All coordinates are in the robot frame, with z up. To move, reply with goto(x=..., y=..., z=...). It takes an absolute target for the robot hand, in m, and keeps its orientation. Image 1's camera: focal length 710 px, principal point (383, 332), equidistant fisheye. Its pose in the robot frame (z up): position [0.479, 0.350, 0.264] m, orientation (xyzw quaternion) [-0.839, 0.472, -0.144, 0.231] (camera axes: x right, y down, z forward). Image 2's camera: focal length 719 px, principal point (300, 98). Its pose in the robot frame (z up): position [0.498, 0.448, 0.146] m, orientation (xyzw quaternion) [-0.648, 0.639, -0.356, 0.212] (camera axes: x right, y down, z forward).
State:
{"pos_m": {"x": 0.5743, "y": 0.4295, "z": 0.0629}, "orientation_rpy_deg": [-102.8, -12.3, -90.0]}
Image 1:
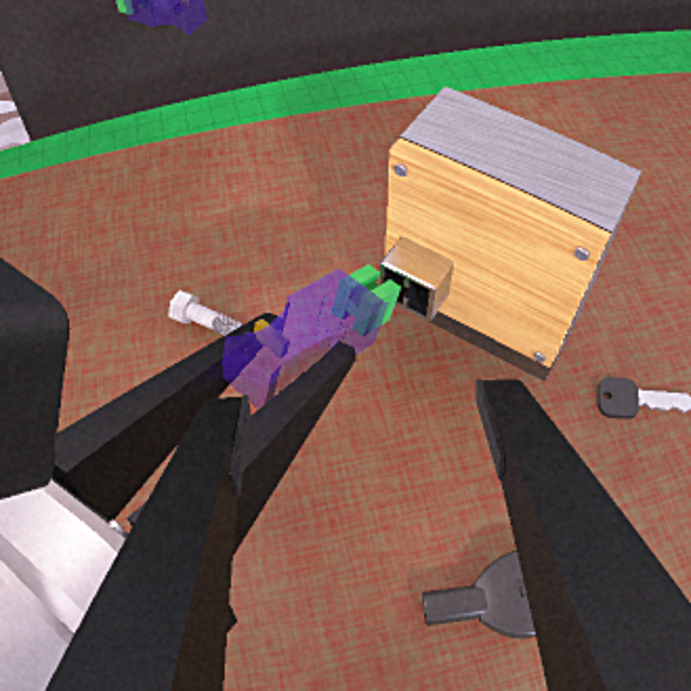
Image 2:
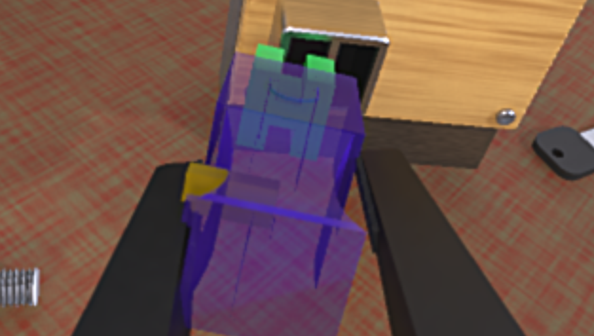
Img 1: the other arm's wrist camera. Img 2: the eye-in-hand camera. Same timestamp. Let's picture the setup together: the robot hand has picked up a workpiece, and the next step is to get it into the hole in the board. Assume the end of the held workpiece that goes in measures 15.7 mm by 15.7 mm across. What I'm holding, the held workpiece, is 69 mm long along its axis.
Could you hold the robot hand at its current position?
goto(x=0.5743, y=0.4295, z=0.0629)

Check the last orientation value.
[-102.8, -12.3, -90.0]
